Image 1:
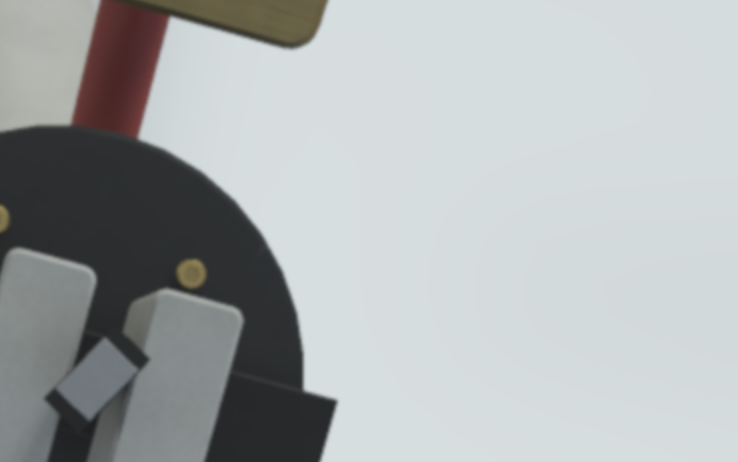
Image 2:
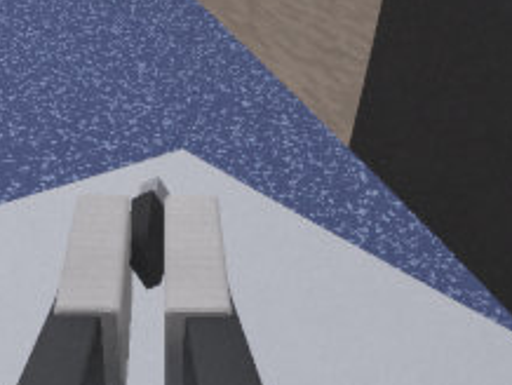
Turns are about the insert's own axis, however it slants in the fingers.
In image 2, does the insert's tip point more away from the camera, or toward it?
away
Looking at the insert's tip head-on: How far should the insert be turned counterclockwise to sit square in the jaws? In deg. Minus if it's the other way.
29
